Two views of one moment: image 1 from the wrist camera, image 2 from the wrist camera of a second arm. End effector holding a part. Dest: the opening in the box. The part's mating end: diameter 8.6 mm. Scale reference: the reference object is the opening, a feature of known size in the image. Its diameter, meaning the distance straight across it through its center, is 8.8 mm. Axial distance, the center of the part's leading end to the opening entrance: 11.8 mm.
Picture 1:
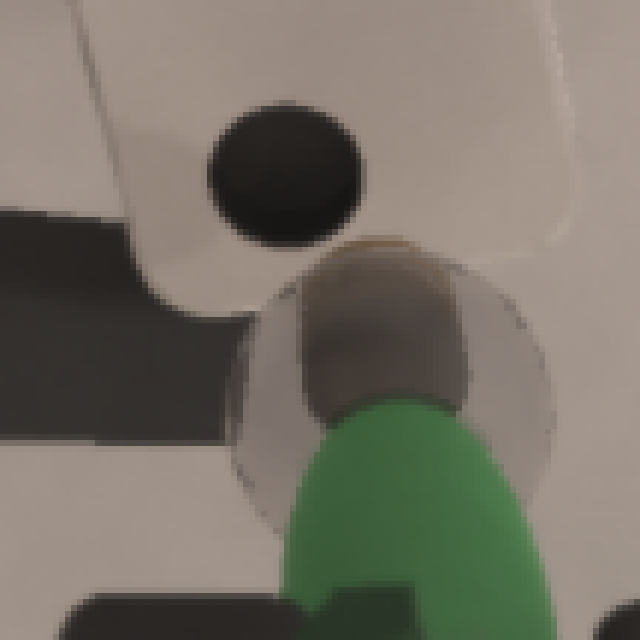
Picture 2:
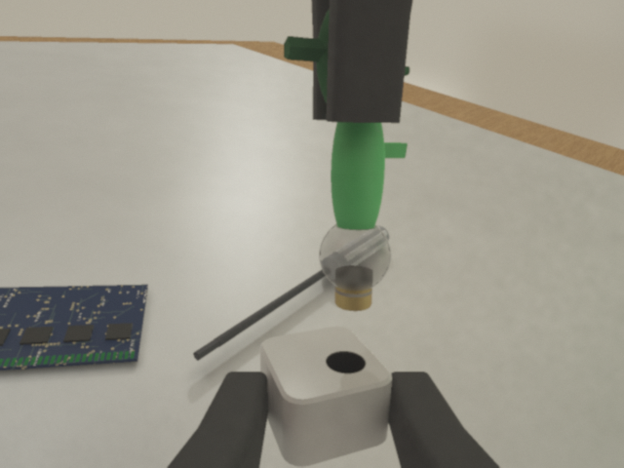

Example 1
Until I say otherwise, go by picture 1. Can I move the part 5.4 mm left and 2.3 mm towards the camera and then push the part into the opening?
Not yet. Swing the part's back end 3 deg left, pivoting on its leading end. Then make that move, and push it straight in.
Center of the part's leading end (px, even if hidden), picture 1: (377, 306)
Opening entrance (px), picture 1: (286, 177)
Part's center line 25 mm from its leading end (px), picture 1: (407, 553)
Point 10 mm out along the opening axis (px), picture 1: (280, 248)
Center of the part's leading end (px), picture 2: (353, 304)
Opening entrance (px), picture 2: (345, 361)
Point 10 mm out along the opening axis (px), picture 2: (347, 322)
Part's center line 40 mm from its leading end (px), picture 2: (358, 129)
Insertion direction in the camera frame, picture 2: [-0.02, 0.96, 0.28]
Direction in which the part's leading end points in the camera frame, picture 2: [-0.01, 0.97, 0.22]
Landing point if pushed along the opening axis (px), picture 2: (351, 348)
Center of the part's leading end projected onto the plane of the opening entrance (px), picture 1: (377, 217)
